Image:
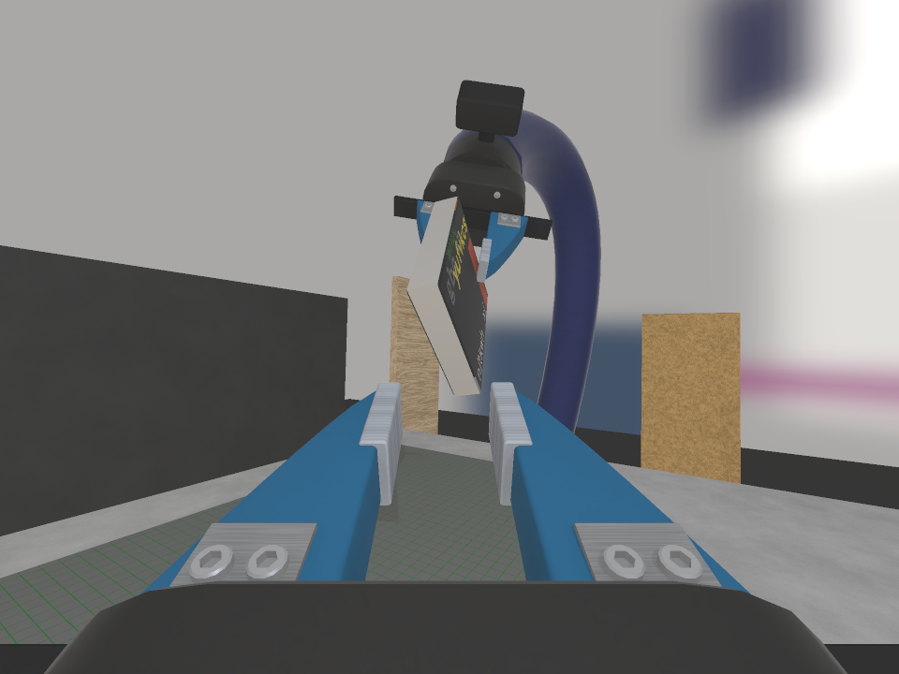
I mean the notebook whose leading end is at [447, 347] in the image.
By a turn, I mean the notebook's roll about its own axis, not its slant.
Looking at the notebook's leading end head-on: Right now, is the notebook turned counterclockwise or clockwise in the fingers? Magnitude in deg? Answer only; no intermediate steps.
Counterclockwise, 23°
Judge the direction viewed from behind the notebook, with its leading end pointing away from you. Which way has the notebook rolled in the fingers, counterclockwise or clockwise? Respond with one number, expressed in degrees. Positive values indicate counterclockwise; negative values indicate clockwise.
-23
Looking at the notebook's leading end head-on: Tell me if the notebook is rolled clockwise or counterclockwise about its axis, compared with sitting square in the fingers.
Counterclockwise
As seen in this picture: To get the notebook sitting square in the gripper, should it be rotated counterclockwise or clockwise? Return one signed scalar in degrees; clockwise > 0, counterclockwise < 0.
+23
